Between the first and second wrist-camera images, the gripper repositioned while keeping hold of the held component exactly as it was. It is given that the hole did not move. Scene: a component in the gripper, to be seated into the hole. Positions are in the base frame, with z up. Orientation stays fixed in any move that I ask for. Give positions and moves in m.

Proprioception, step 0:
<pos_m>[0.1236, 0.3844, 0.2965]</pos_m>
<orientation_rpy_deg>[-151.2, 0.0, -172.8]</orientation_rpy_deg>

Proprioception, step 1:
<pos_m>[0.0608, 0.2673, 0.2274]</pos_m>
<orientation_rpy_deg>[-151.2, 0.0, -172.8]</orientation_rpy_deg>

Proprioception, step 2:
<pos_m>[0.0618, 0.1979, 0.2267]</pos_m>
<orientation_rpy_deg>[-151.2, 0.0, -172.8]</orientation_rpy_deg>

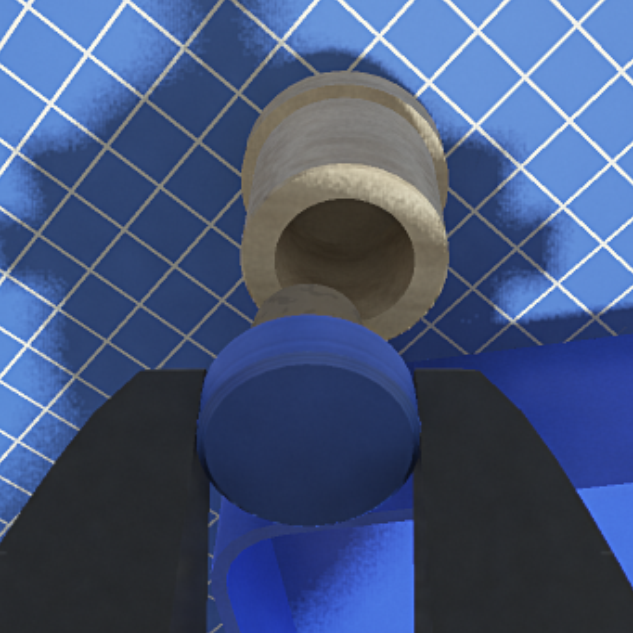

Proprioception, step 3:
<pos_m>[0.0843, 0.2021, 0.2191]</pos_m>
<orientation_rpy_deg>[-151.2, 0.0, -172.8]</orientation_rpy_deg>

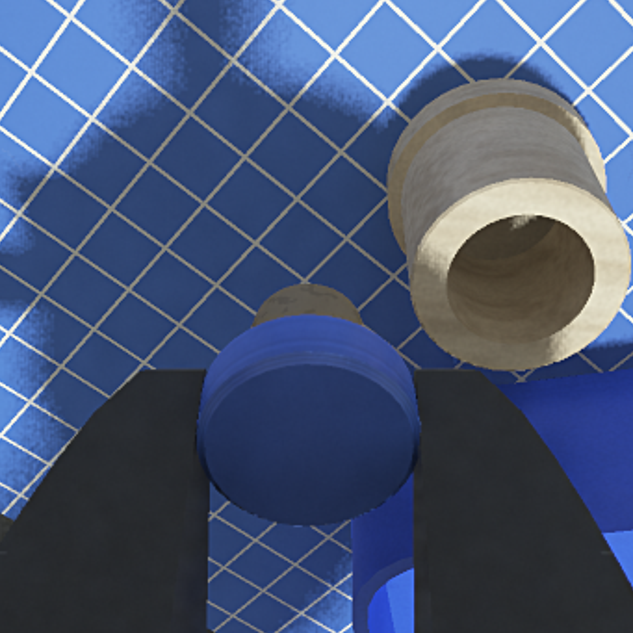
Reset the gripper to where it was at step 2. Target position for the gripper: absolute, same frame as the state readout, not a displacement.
[0.0618, 0.1979, 0.2267]
